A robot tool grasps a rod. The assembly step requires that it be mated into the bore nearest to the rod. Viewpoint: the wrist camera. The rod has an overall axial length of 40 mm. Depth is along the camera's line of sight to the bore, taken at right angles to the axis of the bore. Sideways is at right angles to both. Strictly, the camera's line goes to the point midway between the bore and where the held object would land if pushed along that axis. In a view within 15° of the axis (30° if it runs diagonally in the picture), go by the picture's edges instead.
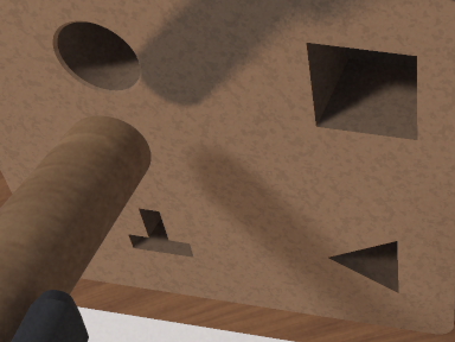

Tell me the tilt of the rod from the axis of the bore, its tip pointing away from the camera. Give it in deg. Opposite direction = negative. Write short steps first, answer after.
If it were straight, the rod would be seen about 55° from end-on
It's seen about 40° from end-on
Its rear end leans 55 - 40 = 15° toward the camera, so its tip points away from the camera
Final answer: +15
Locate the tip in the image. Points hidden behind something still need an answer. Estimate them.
(112, 145)
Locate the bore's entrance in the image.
(97, 59)
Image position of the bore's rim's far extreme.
(80, 80)
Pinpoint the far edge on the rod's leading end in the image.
(95, 164)
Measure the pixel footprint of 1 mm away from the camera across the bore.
4.4
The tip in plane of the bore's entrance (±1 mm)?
no
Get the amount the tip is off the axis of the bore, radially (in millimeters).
9.6 mm
